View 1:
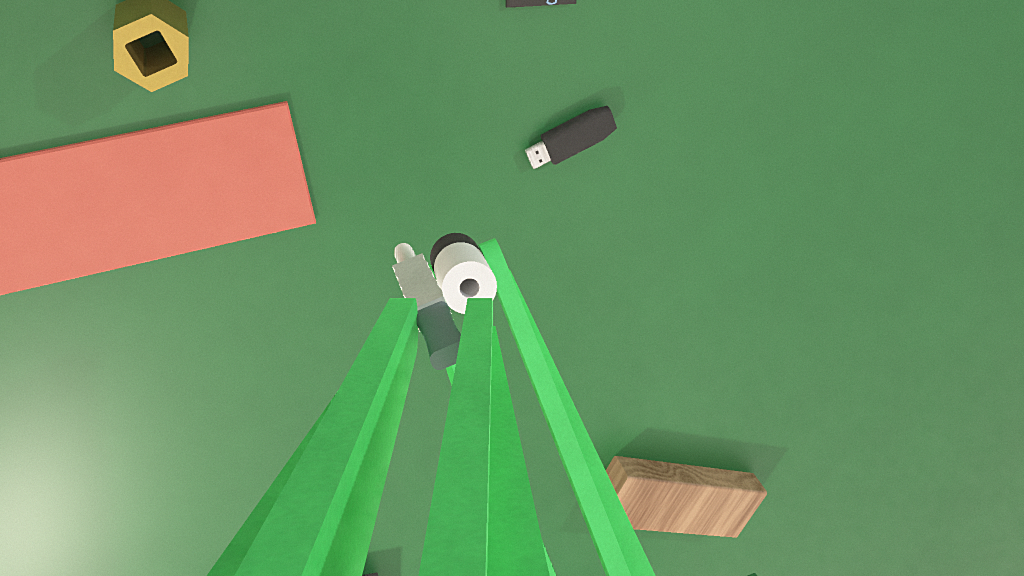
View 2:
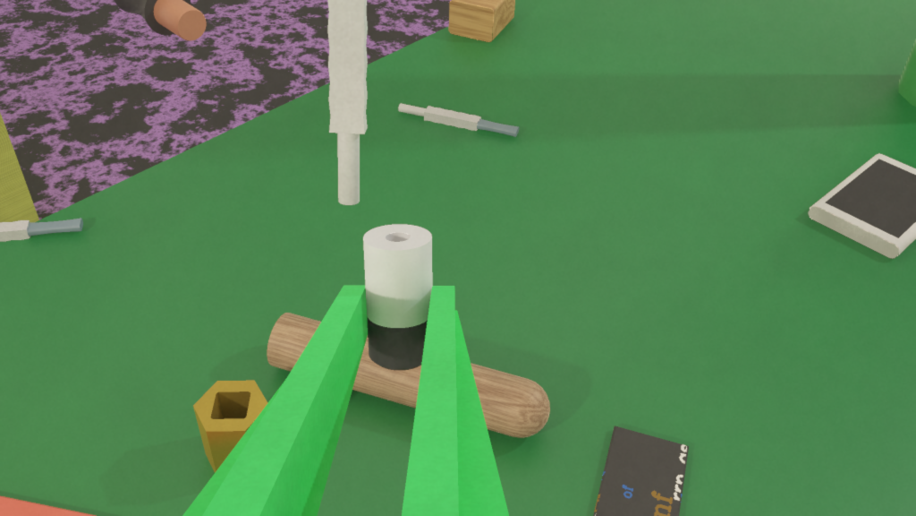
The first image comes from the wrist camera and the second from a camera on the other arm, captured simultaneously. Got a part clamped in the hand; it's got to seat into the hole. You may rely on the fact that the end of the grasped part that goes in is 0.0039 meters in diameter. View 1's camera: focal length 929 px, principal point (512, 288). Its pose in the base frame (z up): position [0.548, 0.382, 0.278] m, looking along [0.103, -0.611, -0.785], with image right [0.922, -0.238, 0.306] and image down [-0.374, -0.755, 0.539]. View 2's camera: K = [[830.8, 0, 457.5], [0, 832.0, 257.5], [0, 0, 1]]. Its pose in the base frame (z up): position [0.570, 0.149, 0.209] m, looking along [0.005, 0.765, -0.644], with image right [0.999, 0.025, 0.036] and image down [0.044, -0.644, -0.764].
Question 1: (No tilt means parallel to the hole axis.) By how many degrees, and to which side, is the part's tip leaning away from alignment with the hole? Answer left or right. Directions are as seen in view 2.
2 degrees, left
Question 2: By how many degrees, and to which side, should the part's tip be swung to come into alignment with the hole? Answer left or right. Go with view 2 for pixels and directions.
2 degrees, right
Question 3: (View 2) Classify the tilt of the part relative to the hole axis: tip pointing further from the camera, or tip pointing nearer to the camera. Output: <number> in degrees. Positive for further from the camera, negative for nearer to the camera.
-1
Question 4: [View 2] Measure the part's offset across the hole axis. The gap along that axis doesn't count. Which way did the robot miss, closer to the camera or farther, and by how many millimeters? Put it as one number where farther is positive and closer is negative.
+14.5 mm
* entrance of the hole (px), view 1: (469, 288)
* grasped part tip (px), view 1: (403, 251)
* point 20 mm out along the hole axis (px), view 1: (484, 320)
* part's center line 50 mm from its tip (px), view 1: (440, 333)
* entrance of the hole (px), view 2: (397, 236)
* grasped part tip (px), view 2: (348, 201)
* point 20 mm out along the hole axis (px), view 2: (394, 124)
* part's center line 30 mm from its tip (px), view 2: (348, 38)
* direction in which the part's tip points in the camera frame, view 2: [-0.05, 0.92, 0.39]
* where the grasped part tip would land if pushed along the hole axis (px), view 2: (349, 209)
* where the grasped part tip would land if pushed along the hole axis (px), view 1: (402, 249)
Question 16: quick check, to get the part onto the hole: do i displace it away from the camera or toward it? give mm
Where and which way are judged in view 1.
away from the camera, 13.3 mm
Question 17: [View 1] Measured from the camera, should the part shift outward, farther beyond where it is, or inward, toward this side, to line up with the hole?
Outward
